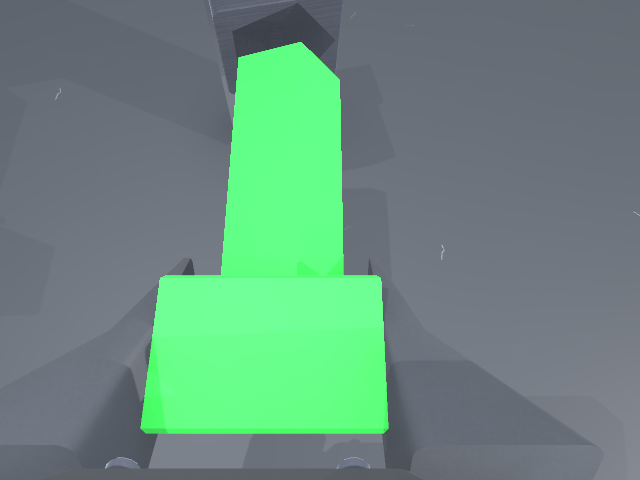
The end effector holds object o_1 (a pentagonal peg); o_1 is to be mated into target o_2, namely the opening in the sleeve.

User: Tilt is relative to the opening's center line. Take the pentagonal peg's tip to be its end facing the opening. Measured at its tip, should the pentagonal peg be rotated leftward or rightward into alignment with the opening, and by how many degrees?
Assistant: Leftward, 14°

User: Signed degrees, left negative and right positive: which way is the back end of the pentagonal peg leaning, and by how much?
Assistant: -14°

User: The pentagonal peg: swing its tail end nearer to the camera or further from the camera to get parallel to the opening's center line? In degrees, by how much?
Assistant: further, 3 degrees

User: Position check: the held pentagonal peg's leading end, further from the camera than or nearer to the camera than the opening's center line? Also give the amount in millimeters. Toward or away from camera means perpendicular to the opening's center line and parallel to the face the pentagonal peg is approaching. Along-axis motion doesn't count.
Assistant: 0.0 mm

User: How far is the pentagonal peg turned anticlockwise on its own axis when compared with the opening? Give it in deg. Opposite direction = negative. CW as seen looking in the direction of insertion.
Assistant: 2

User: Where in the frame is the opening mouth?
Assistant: [281, 49]

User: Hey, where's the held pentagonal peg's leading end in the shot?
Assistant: [286, 80]

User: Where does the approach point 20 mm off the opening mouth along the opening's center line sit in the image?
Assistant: [293, 92]

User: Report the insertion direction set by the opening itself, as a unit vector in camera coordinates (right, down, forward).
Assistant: [-0.24, -0.91, 0.33]

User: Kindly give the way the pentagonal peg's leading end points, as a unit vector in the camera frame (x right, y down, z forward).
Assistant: [0.00, -0.93, 0.37]

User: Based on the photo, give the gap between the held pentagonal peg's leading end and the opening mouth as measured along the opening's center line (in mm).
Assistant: 13.9 mm

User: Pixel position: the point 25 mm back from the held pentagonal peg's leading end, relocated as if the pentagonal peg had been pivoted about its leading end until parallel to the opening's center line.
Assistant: [302, 138]

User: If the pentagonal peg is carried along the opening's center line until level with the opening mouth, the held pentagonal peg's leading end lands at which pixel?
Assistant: [278, 50]
